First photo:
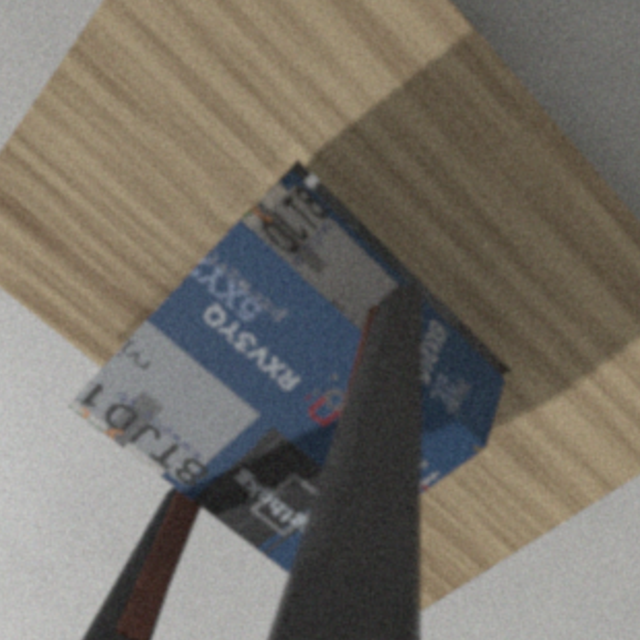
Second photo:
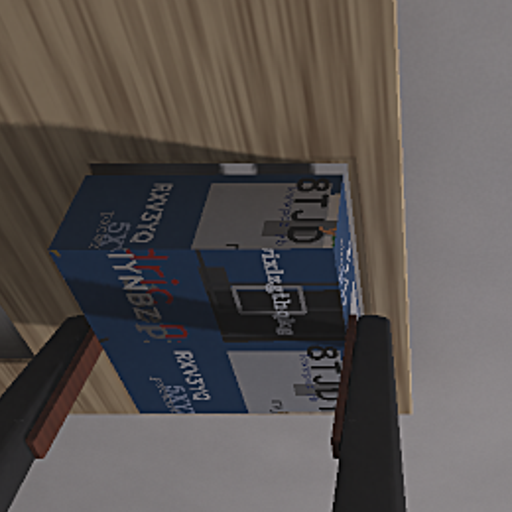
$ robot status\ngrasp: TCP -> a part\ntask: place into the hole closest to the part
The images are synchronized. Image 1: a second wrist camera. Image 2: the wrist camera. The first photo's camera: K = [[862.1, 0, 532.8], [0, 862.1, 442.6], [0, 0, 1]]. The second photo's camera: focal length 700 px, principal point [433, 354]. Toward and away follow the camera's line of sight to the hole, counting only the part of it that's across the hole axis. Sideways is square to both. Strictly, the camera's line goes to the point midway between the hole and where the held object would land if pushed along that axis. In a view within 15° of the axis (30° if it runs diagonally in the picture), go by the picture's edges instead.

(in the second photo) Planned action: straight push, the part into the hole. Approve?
Yes. It's lined up and straight, so push it straight in.
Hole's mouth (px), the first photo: [318, 355]
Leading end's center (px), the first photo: [315, 361]
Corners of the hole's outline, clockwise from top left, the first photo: [296, 160], [511, 373], [336, 506], [131, 338]
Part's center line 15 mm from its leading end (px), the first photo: [286, 406]
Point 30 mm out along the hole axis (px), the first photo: [258, 450]
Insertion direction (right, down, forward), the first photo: [0.11, -0.57, 0.82]
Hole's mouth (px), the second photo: [243, 262]
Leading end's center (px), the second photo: [241, 268]
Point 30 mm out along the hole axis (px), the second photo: [216, 369]
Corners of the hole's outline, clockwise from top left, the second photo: [85, 165], [346, 165], [366, 337], [162, 337]
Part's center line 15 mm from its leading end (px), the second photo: [229, 319]
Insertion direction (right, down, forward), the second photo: [0.00, -0.77, 0.64]
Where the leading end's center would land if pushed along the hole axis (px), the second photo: [243, 262]
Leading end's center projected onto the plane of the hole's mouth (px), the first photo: [318, 355]
